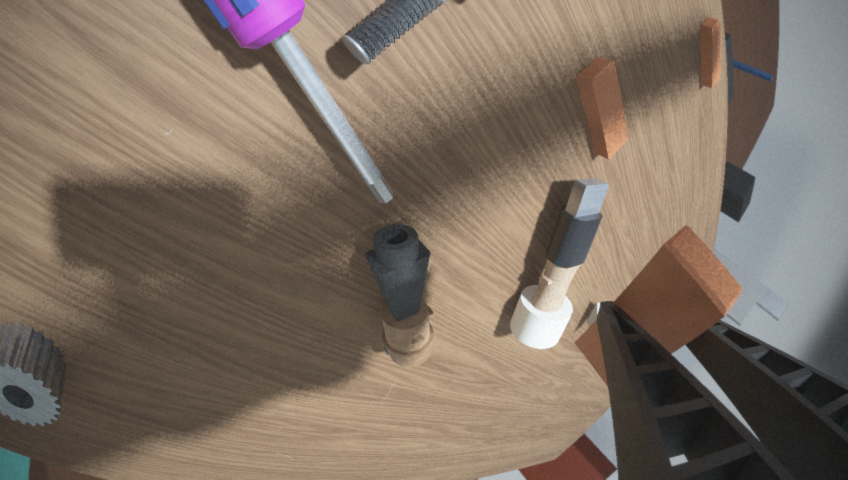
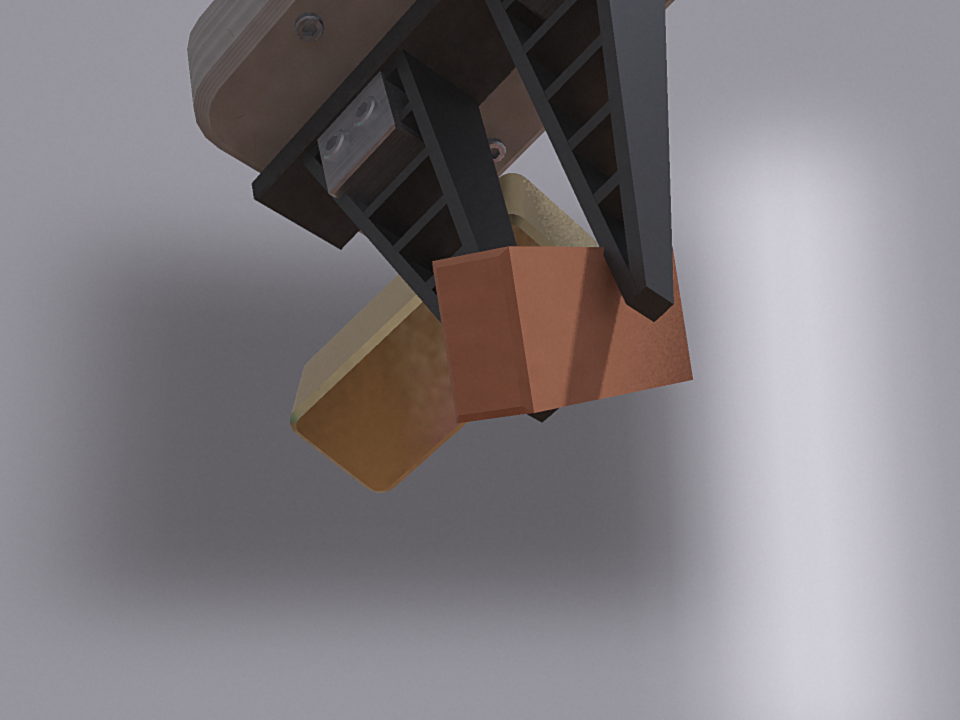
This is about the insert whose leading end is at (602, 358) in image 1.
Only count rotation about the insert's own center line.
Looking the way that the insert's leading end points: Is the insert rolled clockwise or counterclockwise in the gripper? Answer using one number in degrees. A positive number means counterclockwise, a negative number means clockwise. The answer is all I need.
31
